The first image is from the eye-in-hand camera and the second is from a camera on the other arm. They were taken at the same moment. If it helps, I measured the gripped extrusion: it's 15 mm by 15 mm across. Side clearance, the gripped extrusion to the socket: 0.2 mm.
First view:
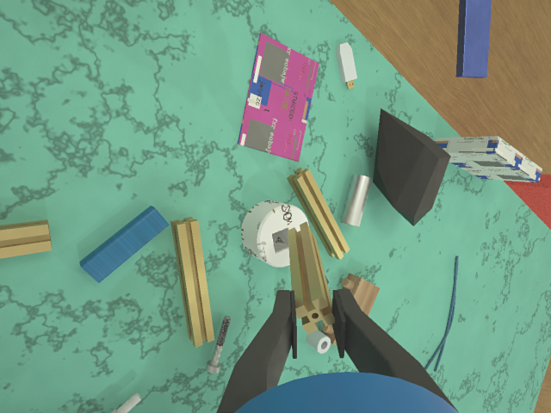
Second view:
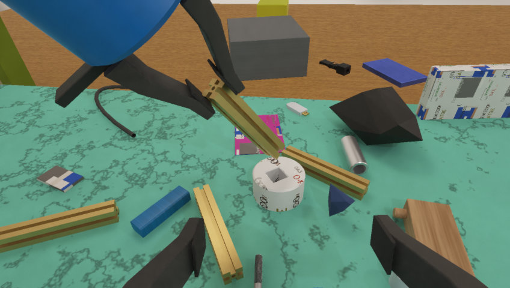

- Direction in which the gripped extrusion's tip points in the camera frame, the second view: [0.50, 0.46, 0.73]
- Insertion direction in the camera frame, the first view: [-0.55, -0.14, 0.82]
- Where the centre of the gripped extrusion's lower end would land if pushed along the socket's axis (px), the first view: (284, 228)
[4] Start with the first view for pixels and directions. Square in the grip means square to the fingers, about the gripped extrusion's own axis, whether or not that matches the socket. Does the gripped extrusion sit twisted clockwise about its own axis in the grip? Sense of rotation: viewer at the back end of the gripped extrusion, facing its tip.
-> No
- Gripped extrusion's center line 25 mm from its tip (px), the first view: (304, 249)
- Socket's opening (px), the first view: (282, 240)
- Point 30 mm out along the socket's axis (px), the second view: (276, 149)
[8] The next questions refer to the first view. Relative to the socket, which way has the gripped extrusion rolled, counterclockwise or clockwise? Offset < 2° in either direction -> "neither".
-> Counterclockwise
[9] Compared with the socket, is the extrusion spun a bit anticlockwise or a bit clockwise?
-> anticlockwise
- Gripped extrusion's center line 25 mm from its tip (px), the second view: (262, 136)
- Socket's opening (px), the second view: (276, 174)
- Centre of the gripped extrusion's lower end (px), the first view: (301, 234)
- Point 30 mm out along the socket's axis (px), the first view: (306, 249)
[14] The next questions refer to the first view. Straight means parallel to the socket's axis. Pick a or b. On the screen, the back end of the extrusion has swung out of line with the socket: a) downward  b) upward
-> a
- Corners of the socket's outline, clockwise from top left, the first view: (272, 234), (288, 227), (291, 245), (275, 252)
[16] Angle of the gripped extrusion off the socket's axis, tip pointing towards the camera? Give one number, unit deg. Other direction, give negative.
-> -28.1
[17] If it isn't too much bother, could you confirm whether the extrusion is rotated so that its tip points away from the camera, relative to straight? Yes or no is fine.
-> Yes
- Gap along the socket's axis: 22.0 mm
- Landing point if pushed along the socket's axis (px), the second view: (274, 167)
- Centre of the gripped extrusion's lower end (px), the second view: (275, 149)
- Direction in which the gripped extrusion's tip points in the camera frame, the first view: [0.01, -0.32, 0.95]
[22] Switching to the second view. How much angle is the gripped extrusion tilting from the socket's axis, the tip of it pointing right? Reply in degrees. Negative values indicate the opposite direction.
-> 27.3
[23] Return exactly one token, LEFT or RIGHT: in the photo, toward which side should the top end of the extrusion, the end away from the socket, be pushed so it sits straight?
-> RIGHT
